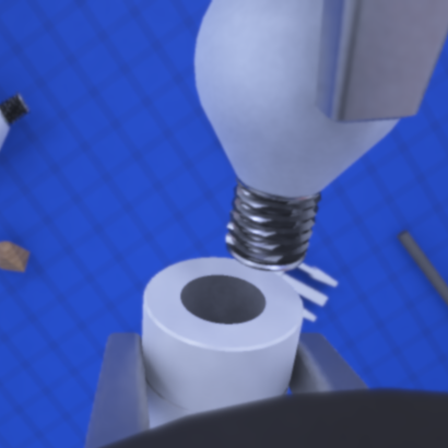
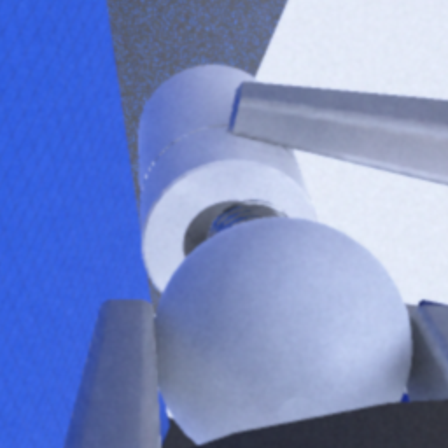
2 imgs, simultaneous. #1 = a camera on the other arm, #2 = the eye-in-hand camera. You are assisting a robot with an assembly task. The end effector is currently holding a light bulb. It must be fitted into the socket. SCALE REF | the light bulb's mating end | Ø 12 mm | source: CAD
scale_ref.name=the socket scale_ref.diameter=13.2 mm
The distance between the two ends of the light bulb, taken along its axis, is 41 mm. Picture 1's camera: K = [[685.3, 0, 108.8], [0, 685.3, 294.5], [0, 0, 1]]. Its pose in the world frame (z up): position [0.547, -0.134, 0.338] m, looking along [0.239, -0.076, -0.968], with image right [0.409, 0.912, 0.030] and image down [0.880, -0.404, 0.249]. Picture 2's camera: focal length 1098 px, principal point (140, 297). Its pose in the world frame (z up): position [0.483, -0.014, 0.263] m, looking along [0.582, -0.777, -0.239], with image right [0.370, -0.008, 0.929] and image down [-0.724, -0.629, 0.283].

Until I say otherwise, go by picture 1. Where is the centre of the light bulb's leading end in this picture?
(264, 251)
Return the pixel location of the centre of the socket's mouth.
(222, 298)
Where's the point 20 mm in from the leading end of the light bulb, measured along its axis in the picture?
(292, 119)
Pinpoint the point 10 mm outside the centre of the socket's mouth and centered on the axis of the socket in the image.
(229, 242)
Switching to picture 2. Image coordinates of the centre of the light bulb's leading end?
(251, 241)
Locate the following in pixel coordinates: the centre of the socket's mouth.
(230, 244)
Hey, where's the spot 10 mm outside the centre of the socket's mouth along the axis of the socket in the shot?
(237, 278)
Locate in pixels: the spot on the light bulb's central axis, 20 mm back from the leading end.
(270, 312)
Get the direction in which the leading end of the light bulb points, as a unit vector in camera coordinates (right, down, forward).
[-0.02, -0.44, 0.90]
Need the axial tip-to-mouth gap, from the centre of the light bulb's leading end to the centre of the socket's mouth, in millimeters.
9
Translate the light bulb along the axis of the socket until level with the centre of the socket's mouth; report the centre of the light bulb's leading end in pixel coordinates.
(244, 211)
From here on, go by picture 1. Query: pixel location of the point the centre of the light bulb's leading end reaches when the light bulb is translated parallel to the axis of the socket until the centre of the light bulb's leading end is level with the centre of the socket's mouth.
(256, 301)
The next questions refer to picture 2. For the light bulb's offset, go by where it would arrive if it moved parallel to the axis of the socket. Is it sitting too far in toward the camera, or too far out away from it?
Too far in toward the camera
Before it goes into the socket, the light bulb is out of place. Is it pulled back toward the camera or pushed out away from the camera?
Pulled back
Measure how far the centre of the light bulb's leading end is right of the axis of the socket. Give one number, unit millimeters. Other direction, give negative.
3
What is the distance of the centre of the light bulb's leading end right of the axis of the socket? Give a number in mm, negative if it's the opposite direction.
3
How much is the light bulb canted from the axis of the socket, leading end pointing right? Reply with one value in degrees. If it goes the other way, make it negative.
-1
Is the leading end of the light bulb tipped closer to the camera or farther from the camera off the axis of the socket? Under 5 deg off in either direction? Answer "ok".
ok
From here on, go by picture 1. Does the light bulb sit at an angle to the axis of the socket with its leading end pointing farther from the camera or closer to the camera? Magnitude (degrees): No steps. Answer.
1 deg closer
